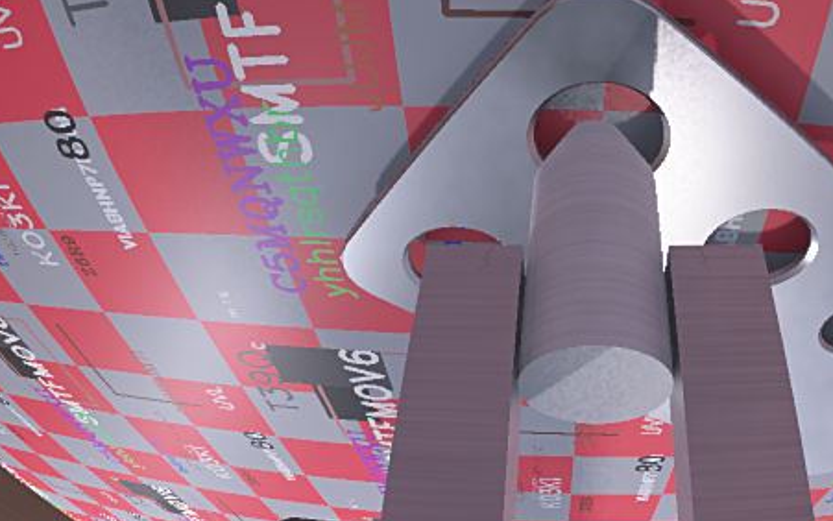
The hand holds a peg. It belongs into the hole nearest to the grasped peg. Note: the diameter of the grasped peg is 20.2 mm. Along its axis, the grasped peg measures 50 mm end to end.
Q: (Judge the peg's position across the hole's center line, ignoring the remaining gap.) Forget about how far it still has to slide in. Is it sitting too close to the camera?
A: Yes

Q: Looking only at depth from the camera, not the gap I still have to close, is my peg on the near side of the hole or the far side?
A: It's on the near side.

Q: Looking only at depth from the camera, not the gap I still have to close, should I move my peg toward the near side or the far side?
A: Toward the far side.

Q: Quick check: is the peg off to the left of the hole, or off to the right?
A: It's off to the left.

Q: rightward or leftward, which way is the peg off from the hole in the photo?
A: leftward
